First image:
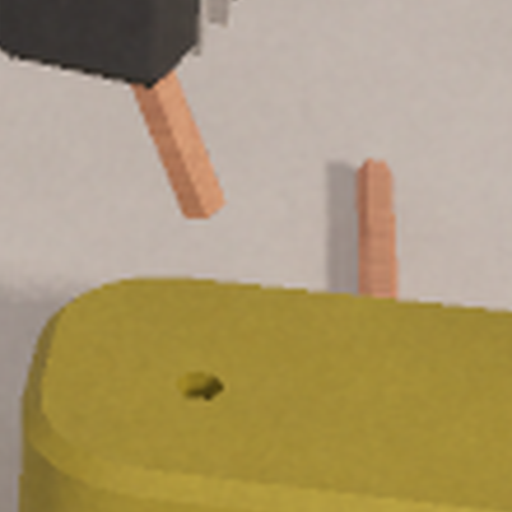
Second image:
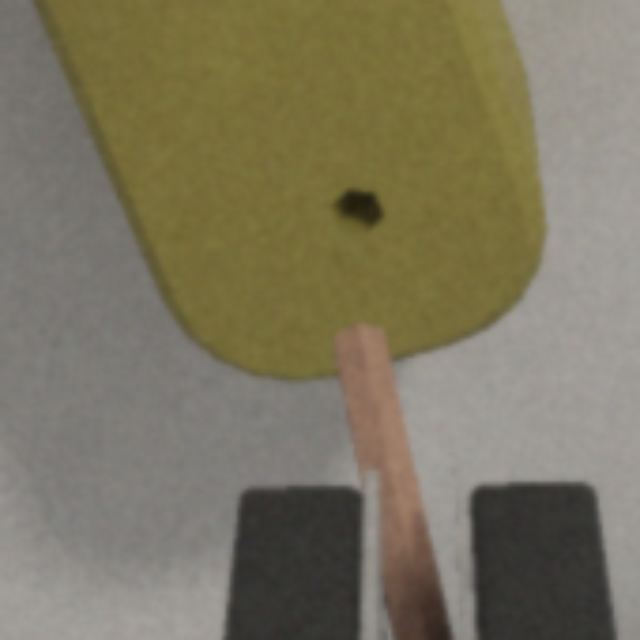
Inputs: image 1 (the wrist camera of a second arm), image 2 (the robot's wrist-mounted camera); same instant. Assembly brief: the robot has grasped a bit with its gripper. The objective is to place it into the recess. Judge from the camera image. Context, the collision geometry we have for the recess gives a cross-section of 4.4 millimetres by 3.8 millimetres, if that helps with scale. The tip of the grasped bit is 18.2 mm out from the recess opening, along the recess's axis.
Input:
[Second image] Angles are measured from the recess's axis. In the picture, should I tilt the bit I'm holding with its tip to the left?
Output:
No
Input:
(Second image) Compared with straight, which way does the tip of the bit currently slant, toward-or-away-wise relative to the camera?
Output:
Toward the camera
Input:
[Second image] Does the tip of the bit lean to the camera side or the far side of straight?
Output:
It leans to the camera side, by 18°.
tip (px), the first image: (204, 207)
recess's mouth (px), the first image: (199, 385)
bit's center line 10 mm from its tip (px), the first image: (165, 109)
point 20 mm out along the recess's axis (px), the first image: (211, 187)
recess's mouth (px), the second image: (358, 211)
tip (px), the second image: (358, 339)
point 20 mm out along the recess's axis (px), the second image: (351, 348)
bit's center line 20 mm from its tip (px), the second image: (410, 581)
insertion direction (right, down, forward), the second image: [0.07, -0.34, 0.94]
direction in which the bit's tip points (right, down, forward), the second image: [-0.13, -0.61, 0.78]
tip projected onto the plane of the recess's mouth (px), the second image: (363, 215)
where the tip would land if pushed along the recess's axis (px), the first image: (193, 387)
